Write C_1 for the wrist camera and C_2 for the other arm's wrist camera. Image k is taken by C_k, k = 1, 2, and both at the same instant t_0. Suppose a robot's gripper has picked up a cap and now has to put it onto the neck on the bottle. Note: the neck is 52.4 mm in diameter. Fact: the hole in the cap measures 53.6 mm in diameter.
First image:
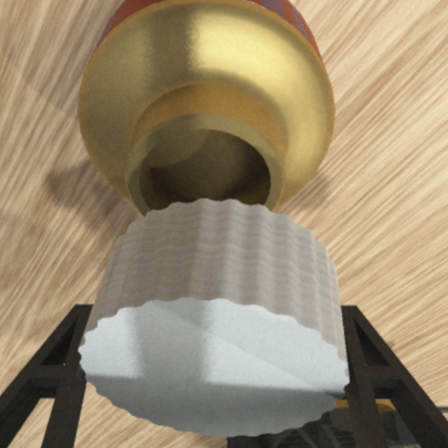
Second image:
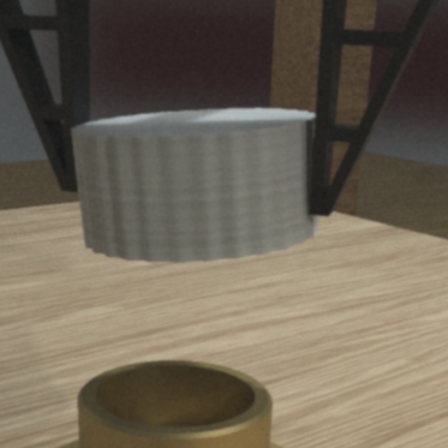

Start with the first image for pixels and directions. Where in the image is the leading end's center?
(222, 283)

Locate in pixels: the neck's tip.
(205, 185)

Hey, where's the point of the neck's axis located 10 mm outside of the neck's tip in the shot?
(204, 205)

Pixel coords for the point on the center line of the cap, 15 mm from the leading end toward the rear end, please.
(216, 334)

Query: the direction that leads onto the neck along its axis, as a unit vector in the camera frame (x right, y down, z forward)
[-0.01, -0.67, 0.74]

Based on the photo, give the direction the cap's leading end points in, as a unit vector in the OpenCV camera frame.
[0.08, -0.68, 0.73]

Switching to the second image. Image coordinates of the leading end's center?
(201, 233)

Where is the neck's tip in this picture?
(175, 393)

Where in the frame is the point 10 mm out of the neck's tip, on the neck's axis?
(176, 358)

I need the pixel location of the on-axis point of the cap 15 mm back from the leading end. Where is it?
(197, 171)

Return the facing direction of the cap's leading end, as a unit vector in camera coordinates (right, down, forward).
[0.05, 0.91, 0.42]

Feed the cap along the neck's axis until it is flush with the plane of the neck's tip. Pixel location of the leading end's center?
(197, 393)

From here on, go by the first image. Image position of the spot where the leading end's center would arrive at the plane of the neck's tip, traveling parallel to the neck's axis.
(221, 180)

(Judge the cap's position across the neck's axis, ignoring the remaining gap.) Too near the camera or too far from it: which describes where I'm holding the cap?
Too near the camera.

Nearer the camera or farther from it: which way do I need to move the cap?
Farther from it.

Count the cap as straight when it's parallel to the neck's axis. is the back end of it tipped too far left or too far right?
left

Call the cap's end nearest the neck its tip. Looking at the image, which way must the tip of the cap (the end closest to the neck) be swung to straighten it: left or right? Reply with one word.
left

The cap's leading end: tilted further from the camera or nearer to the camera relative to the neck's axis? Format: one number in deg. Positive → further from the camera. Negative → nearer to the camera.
-1

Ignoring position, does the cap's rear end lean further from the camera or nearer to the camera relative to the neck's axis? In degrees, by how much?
1 deg further

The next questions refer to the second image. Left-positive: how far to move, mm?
6 mm

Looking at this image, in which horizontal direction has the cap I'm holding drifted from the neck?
To the right.

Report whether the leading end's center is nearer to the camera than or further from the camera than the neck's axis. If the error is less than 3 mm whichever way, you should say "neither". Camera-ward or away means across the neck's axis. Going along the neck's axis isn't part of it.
neither
